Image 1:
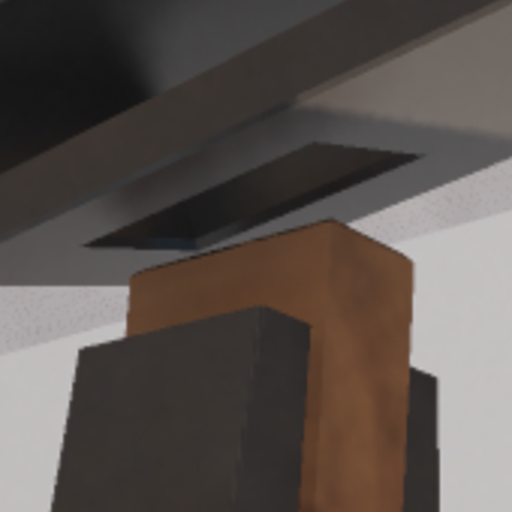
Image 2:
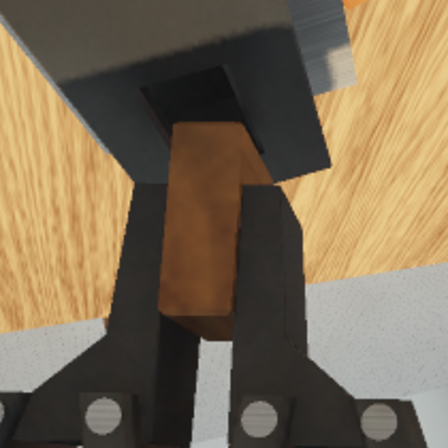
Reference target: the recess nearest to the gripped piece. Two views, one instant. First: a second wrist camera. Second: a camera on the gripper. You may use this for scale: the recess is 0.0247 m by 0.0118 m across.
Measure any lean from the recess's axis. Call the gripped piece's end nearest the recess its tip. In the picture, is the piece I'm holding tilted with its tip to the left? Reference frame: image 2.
No
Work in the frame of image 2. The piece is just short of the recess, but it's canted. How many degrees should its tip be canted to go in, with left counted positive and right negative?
+17°
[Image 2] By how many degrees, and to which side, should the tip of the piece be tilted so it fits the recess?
17° to the left
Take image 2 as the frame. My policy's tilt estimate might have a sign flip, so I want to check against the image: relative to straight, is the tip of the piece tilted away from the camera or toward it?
The tip is tilted toward the camera.
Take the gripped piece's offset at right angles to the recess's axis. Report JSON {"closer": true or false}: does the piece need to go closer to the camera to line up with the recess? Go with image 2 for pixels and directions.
{"closer": true}
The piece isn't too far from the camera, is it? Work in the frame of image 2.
Yes, it is.
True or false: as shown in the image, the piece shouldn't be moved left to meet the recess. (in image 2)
False
